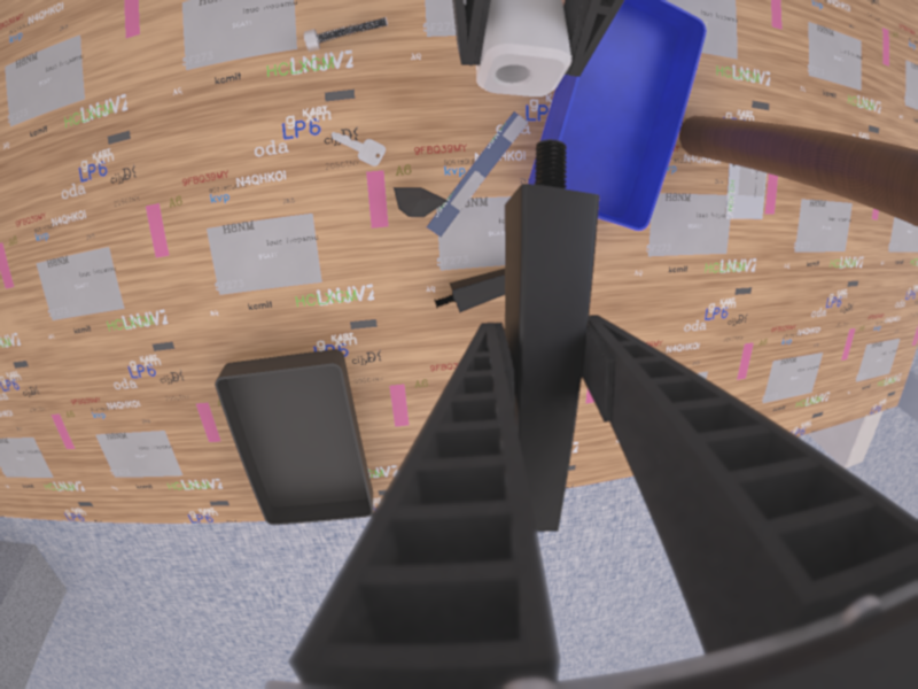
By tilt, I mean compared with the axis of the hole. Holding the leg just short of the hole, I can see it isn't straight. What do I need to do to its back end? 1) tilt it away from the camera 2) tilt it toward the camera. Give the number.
2
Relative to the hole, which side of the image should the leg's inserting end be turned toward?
Left
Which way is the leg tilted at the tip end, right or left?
Right
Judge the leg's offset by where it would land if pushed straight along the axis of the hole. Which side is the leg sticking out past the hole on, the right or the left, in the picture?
right
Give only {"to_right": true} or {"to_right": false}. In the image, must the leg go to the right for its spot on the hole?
{"to_right": false}
